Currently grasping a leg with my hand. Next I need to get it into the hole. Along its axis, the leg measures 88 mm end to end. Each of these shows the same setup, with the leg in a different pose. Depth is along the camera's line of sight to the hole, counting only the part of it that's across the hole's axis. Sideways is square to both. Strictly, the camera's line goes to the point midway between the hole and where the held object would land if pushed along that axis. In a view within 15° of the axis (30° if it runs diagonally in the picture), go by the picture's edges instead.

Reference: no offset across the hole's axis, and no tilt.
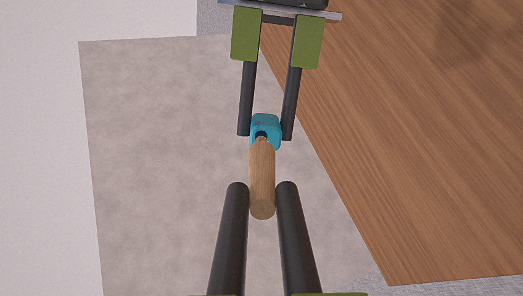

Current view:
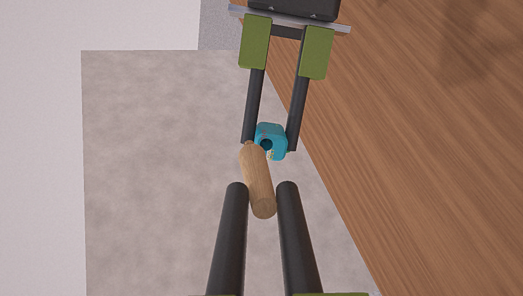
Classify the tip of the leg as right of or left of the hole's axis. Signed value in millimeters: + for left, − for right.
14
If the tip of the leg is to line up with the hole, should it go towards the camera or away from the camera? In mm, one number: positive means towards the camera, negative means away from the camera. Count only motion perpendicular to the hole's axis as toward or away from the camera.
0
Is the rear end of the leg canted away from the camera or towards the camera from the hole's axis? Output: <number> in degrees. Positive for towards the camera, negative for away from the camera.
-1
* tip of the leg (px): (249, 145)
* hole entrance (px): (266, 144)
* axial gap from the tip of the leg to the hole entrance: 3 mm

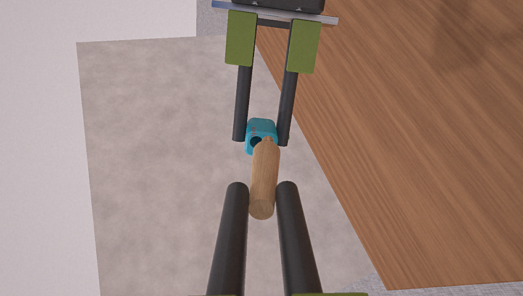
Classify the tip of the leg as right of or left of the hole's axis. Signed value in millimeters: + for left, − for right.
-10
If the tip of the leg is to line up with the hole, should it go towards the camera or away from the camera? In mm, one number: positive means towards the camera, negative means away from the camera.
-3
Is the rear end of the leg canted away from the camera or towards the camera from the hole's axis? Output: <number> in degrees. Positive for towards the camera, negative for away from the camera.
0
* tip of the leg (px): (267, 141)
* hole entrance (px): (256, 142)
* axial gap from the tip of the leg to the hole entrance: 6 mm

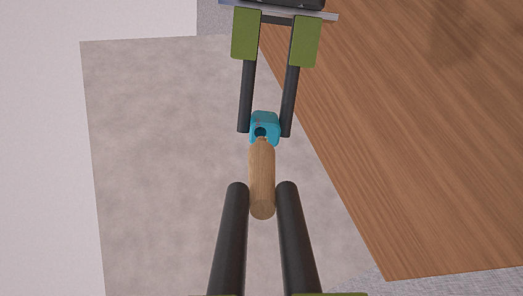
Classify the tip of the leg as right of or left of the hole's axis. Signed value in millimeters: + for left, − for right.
-1
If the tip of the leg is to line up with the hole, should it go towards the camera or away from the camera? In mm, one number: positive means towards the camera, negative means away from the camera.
0
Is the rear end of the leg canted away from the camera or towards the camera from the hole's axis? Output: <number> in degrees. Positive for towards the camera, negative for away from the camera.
0
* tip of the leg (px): (261, 141)
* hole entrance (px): (260, 132)
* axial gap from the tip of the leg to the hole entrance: 19 mm

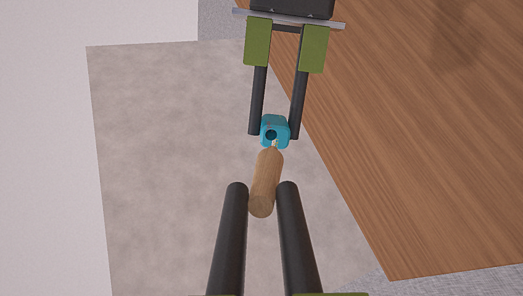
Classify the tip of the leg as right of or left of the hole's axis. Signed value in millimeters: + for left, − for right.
1
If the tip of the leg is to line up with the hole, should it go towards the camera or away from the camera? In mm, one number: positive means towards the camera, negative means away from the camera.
3
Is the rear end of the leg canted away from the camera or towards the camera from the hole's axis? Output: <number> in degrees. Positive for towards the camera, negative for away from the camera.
7
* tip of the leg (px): (272, 150)
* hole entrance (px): (271, 135)
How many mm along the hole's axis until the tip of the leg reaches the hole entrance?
Hard to tell at this size: about 25 to 50 mm. A closer look would settle it.

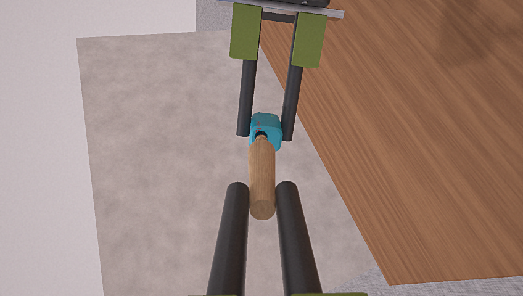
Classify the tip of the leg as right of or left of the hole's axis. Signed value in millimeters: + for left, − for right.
0
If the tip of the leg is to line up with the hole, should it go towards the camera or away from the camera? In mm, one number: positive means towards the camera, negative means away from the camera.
0
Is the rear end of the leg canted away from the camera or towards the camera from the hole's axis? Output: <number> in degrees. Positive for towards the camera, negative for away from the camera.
0
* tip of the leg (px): (261, 139)
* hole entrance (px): (261, 136)
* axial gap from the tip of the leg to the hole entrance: 6 mm

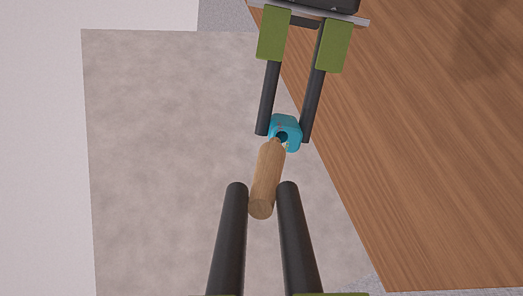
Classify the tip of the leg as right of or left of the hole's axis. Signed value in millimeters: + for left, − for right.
6
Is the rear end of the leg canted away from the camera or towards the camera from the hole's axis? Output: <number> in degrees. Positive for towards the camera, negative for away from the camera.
2
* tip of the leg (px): (274, 142)
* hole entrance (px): (281, 137)
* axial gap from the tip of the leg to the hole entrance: 10 mm

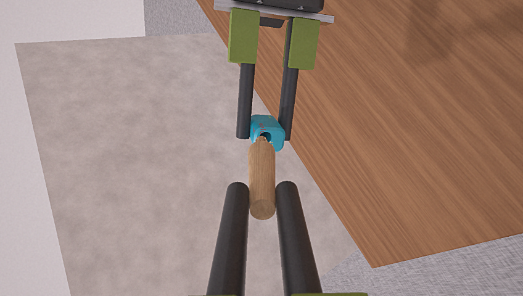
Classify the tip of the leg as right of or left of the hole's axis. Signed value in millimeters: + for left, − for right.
4
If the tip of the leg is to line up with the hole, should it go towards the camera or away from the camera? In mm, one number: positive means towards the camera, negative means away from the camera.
-4
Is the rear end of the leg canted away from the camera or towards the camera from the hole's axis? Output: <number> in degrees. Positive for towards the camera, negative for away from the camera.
4
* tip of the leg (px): (261, 141)
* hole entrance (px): (265, 137)
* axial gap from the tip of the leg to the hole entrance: 10 mm
